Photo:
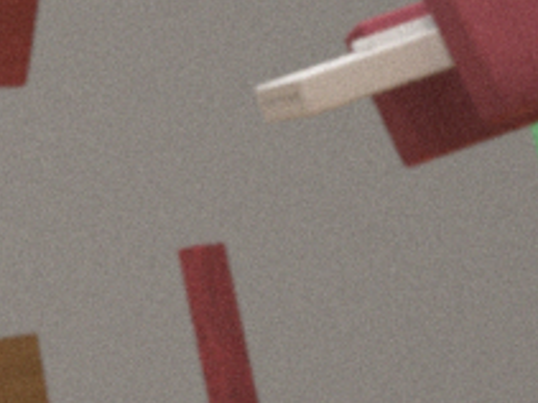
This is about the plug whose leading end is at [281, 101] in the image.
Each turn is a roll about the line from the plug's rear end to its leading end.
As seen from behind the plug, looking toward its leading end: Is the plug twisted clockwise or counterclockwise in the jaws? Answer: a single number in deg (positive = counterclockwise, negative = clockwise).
13
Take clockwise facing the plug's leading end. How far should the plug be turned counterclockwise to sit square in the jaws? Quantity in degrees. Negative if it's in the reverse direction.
13
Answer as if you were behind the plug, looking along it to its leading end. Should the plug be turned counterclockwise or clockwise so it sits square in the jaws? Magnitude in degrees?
clockwise, 13 deg
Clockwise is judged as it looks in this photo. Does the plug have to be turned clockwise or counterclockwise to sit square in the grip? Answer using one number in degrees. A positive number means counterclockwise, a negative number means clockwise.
13
